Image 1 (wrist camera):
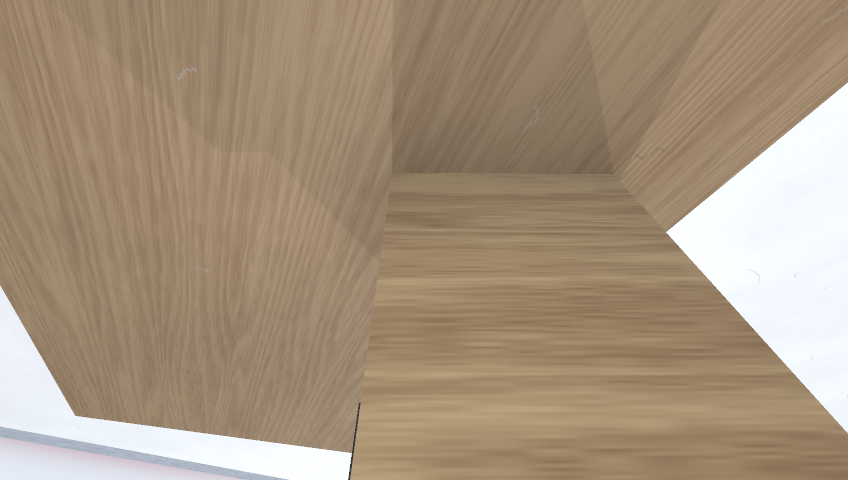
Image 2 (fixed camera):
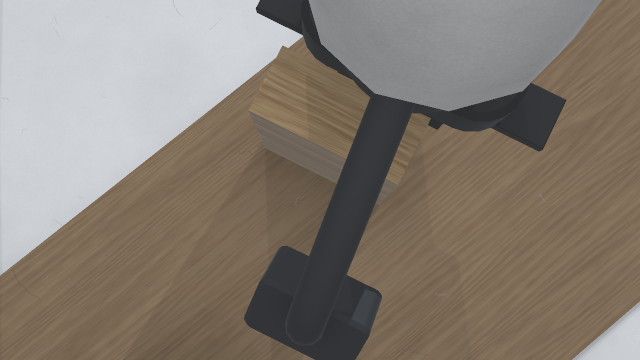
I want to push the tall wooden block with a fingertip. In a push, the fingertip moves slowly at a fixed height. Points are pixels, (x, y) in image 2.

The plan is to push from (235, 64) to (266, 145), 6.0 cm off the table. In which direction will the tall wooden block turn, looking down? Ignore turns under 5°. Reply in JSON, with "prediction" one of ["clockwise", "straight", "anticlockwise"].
{"prediction": "anticlockwise"}
